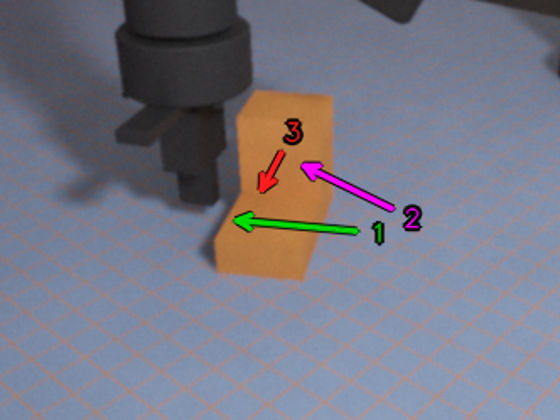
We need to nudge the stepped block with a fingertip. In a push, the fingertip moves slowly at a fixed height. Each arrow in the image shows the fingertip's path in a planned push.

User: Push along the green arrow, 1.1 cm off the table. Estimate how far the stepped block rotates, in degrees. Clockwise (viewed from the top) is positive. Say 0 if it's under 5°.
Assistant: 53

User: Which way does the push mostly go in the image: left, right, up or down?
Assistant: left

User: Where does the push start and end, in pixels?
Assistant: From [355, 231] to [237, 220]
